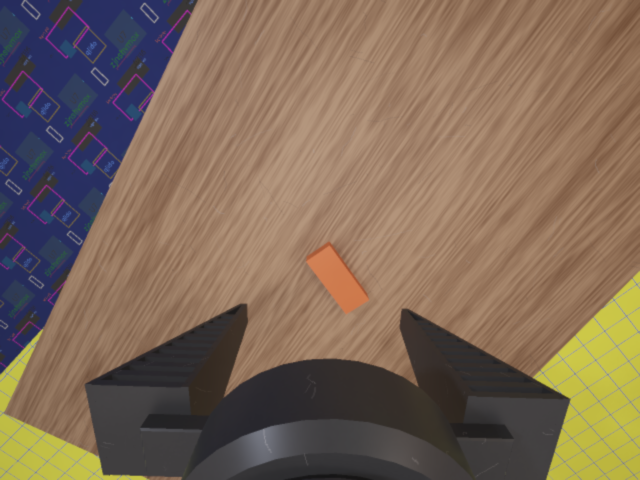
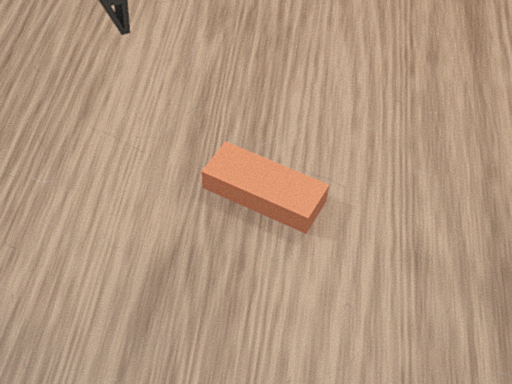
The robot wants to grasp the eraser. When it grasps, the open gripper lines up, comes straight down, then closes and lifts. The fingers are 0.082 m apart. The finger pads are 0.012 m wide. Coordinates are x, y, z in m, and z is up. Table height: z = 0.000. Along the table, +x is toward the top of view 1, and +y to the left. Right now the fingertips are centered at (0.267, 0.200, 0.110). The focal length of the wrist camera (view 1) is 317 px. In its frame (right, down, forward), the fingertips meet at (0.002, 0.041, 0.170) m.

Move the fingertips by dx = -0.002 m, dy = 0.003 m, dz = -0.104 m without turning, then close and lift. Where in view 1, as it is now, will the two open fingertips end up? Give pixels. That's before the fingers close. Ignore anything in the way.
(271, 254) and (367, 258)

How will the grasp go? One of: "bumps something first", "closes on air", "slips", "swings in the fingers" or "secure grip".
secure grip

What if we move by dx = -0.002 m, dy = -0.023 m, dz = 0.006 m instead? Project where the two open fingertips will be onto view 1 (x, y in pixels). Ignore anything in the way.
(290, 322) and (448, 327)

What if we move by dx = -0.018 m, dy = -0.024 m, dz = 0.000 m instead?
(292, 342) and (440, 347)
